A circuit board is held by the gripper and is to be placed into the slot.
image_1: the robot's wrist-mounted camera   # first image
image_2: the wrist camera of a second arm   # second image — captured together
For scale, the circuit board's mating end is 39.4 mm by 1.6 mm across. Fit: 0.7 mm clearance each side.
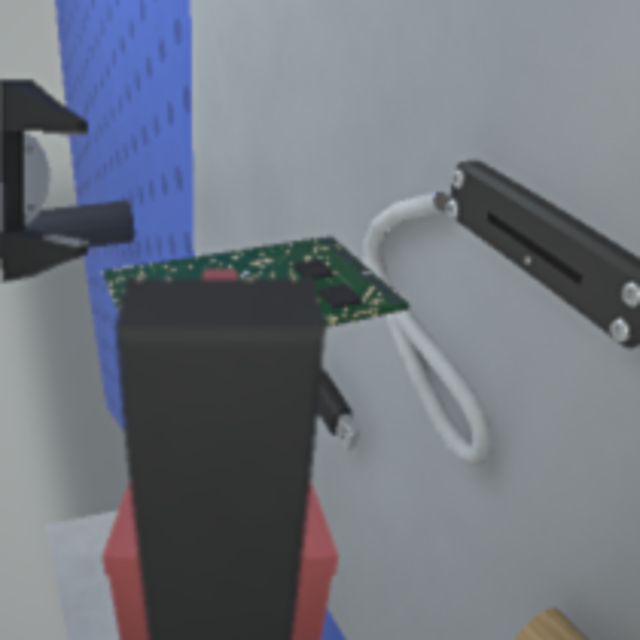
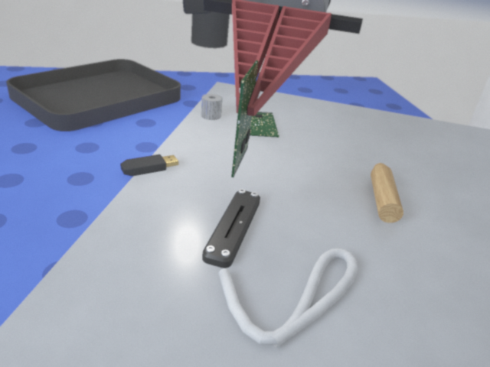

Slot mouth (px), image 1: x=531, y=246
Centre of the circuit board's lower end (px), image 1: x=367, y=269
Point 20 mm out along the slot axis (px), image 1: x=476, y=257
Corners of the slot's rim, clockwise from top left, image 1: x=488, y=211, x=583, y=275, x=580, y=286, x=486, y=220
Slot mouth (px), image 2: x=235, y=221
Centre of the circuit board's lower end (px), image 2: x=239, y=162
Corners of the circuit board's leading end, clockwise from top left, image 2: x=245, y=148, x=247, y=148, x=233, y=177, x=231, y=177
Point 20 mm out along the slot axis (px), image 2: x=237, y=198
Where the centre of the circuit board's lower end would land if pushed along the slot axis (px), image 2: x=233, y=224
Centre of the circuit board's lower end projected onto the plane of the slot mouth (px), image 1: x=522, y=239

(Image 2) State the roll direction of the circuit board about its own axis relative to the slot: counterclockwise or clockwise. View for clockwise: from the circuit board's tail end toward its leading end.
Counterclockwise

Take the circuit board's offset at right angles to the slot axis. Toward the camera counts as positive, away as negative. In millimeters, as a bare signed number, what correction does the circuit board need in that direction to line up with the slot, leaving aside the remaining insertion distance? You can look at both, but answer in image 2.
-3.9

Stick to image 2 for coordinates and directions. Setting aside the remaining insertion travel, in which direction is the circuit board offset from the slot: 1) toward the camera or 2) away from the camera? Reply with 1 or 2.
1

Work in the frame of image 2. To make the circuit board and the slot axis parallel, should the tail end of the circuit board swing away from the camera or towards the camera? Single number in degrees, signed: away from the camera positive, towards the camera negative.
0.9

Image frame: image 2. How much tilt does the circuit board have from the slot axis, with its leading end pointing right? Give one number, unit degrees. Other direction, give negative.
-0.4
